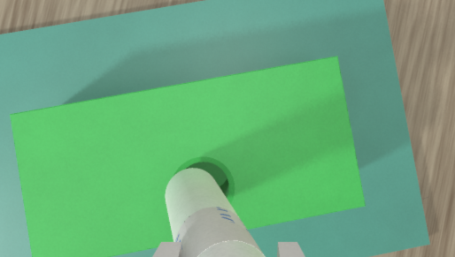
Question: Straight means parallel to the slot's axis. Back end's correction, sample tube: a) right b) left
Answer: b
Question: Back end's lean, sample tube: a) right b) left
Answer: a
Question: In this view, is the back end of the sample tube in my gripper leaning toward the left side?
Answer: No
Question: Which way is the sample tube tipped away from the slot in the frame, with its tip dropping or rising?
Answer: rising
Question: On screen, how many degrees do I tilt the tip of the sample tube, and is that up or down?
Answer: 2.1°, down
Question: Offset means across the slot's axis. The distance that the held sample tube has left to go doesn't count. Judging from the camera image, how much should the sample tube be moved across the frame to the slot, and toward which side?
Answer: 3.1 mm toward the right
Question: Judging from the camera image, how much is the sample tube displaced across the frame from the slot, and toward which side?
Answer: 3.1 mm toward the left
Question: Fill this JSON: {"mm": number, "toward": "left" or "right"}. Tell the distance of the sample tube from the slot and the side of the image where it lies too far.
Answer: {"mm": 3.1, "toward": "left"}
